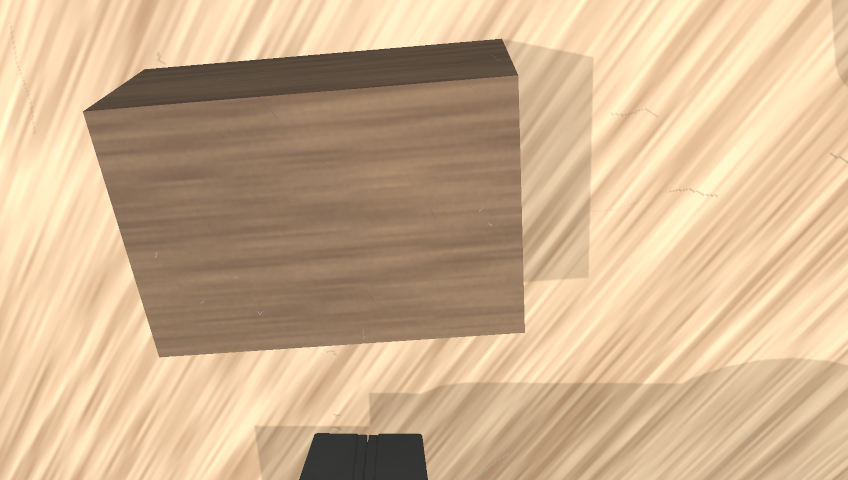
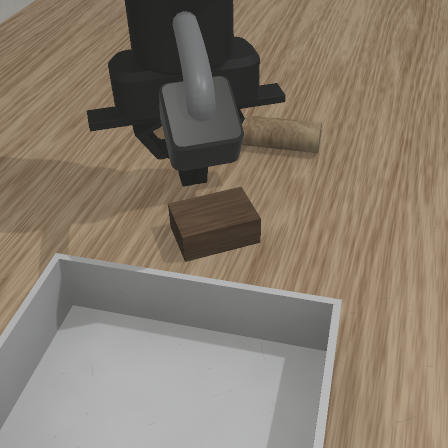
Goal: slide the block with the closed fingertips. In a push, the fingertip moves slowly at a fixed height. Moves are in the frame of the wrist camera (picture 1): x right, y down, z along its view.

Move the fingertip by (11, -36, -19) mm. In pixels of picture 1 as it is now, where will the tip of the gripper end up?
(434, 261)

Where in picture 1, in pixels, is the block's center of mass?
(330, 198)

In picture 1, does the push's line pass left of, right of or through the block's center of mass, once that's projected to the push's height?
Right of it

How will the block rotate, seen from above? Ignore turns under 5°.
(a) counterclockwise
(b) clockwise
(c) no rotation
a
